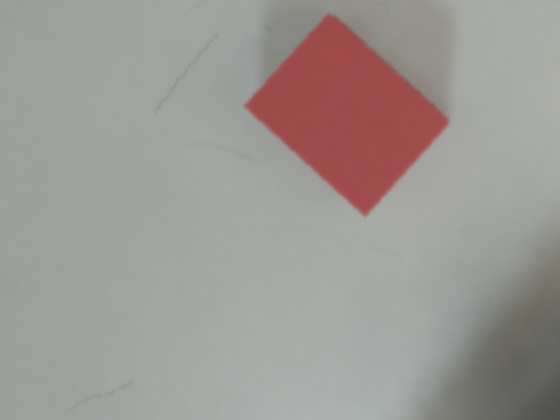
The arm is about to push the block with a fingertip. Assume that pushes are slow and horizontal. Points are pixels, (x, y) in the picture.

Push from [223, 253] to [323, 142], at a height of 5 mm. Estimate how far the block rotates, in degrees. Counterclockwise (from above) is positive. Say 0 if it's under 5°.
0
